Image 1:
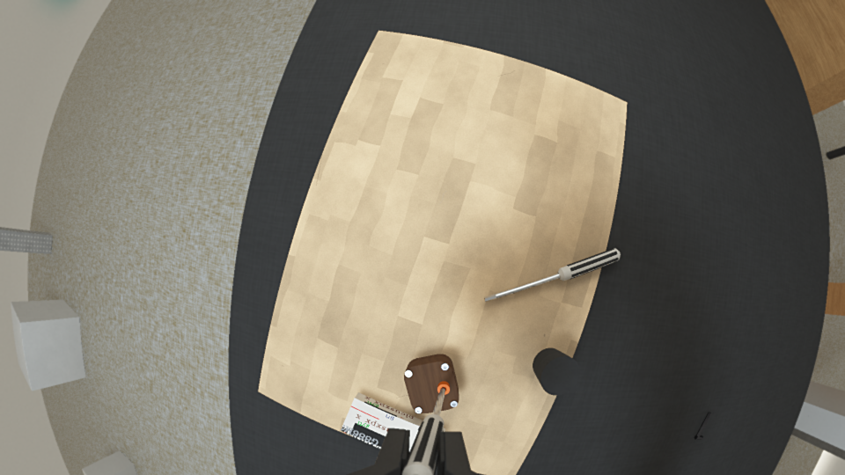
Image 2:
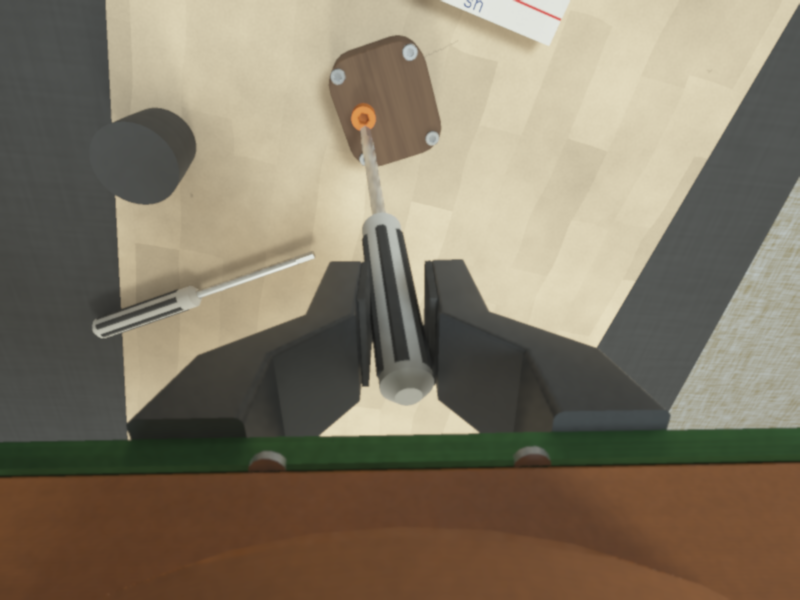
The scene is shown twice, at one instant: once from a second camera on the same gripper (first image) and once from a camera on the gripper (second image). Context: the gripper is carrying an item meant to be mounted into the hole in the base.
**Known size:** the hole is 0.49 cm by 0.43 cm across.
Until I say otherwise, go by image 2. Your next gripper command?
Swing the item's tail end 4° left and 8° up in the image, pivoting on its tip. Roll it 16° counterclockwise, as seen from its tail end. Move the item 0.07 cm left and 0.27 cm up in the image. Then guide it straight in.
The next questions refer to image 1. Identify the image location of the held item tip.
(442, 390)
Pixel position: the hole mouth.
(443, 389)
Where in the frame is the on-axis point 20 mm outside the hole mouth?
(443, 400)
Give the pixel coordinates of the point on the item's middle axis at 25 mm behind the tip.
(440, 399)
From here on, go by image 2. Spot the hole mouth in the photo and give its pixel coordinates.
(363, 119)
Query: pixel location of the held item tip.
(365, 130)
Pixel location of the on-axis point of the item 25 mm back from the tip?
(369, 158)
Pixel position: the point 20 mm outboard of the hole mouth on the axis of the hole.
(363, 132)
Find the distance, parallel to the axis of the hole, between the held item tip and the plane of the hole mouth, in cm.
0.78 cm
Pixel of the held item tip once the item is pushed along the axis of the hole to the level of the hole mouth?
(365, 125)
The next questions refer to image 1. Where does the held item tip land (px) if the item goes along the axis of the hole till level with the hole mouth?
(443, 386)
